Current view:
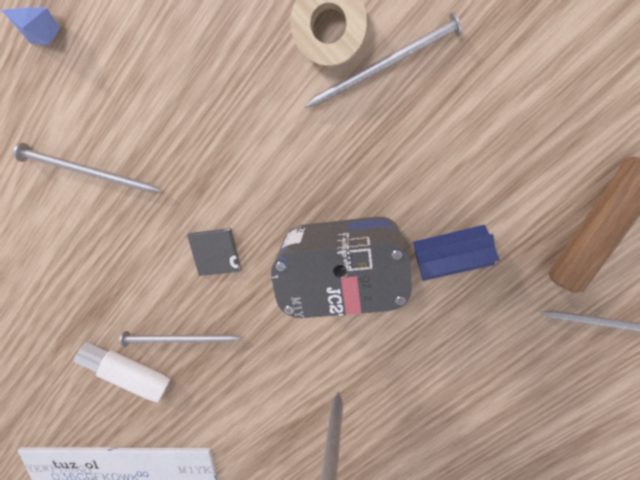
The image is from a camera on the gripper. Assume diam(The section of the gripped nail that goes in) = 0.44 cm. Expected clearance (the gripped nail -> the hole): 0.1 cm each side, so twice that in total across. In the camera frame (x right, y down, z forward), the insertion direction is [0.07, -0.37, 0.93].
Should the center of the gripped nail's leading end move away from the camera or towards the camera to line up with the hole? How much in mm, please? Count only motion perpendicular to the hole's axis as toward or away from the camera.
towards, 29.8 mm
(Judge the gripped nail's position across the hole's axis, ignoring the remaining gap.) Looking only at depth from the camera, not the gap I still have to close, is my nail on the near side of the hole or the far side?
It's on the far side.
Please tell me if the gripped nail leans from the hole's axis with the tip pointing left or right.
right
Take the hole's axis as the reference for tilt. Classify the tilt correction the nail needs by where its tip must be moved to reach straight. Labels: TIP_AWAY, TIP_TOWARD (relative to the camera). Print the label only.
TIP_TOWARD
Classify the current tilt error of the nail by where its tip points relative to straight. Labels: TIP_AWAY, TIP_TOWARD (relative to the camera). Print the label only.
TIP_AWAY
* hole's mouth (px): [340, 271]
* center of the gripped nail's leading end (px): [338, 392]
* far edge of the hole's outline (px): [339, 278]
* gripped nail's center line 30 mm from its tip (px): [331, 456]
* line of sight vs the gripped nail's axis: 36°
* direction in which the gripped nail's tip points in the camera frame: [0.12, -0.26, 0.96]
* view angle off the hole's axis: 26°
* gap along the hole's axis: 40.2 mm
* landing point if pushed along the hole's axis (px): [341, 329]
